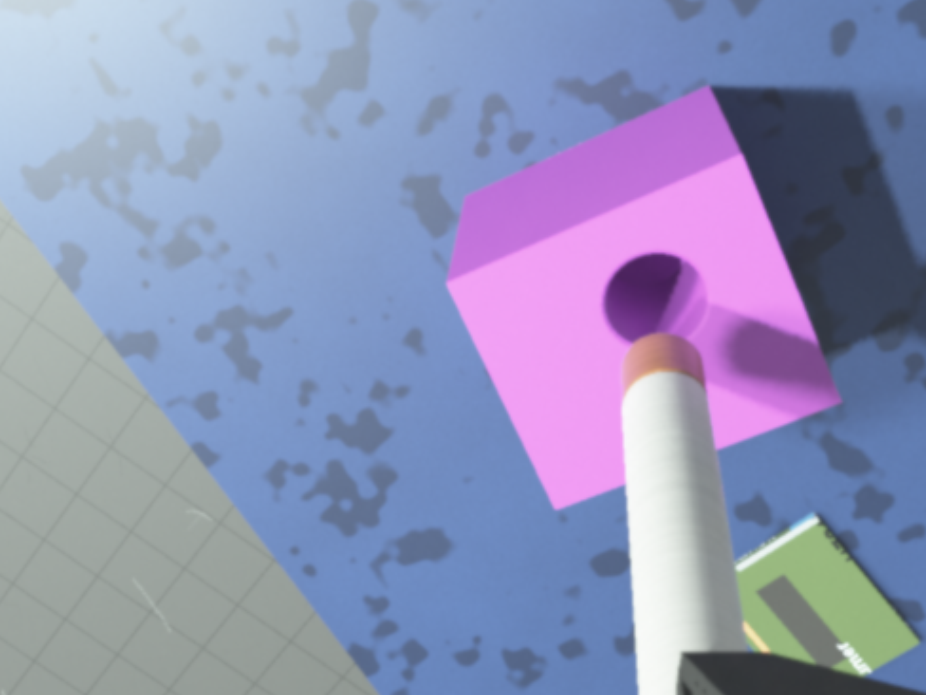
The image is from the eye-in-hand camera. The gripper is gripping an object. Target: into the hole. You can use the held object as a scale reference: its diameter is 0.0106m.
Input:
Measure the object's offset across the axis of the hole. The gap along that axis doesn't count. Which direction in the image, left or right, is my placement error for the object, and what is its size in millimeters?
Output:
Left, 0.8 mm

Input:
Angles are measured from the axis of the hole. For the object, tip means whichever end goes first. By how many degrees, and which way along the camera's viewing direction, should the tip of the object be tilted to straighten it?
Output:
7.3° away from the camera

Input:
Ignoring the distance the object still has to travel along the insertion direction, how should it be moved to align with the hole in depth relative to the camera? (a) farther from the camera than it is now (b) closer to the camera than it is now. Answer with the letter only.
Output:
b

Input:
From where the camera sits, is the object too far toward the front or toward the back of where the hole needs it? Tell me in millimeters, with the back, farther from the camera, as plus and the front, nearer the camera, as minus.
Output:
+4.5 mm

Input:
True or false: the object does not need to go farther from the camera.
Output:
True

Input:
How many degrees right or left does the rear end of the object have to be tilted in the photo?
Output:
1.8° right.

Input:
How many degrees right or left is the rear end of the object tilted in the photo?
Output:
1.8° left.
